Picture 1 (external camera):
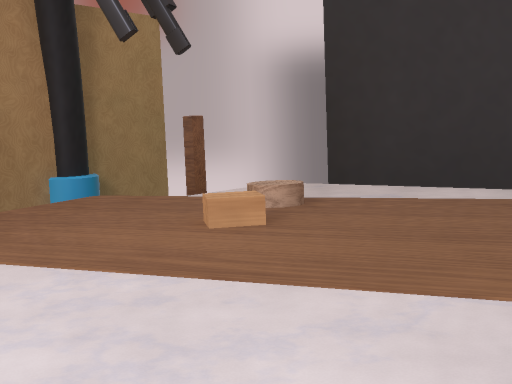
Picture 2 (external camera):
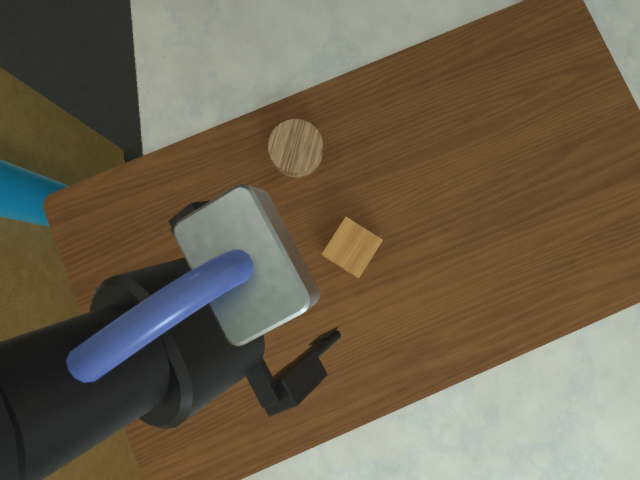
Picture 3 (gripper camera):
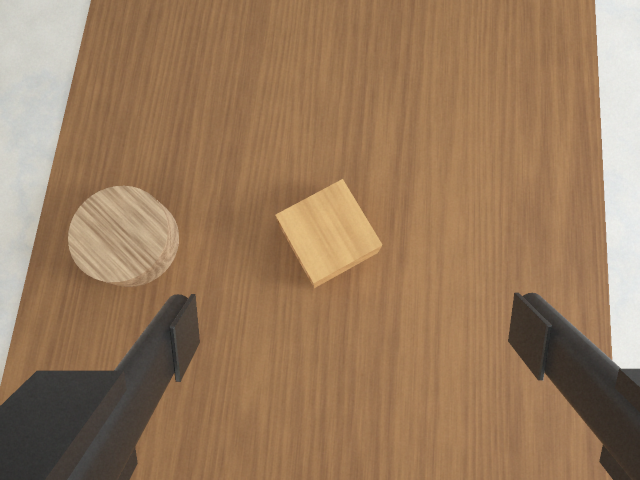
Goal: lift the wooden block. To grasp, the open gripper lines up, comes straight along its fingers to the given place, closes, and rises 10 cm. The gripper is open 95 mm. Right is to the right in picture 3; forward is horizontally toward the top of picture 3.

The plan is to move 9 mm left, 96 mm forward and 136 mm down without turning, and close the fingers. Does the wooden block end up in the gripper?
No.

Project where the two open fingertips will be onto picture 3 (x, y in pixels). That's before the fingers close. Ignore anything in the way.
(247, 177) and (396, 176)

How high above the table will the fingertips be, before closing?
25 mm

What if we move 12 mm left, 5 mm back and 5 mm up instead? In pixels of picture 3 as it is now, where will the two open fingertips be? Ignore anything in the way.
(149, 336) and (476, 334)

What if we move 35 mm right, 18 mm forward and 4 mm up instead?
(314, 257) and (626, 255)

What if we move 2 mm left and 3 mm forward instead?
(190, 307) and (501, 305)

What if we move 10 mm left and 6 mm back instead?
(163, 339) and (480, 338)
